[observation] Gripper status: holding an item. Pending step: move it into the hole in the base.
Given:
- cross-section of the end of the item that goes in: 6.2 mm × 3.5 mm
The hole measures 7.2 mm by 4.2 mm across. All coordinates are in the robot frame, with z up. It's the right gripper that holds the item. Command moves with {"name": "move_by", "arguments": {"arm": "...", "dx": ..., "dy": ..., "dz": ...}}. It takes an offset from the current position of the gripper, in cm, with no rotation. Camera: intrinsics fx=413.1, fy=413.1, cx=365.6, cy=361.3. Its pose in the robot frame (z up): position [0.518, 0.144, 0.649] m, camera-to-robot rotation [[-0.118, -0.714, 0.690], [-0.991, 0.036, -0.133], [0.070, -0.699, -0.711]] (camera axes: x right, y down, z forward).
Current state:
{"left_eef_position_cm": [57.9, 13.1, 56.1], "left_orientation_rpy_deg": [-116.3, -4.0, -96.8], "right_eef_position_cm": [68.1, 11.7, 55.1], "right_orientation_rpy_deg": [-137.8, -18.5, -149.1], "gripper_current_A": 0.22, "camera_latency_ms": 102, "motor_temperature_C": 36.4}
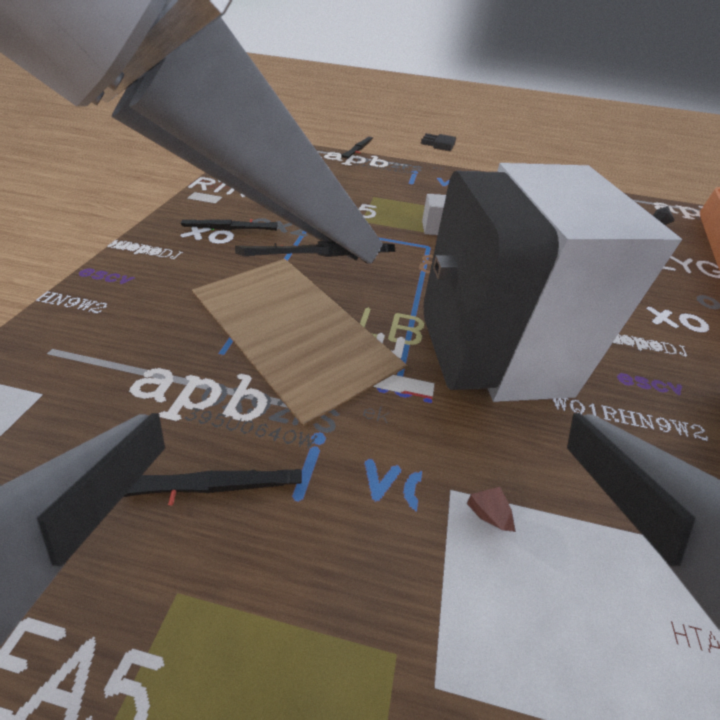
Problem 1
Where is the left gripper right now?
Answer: [57.9, 13.1, 56.1]

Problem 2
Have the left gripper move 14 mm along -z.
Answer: {"name": "move_by", "arguments": {"arm": "left", "dx": 0.0, "dy": 0.0, "dz": -1.4}}

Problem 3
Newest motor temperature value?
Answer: 36.4 C
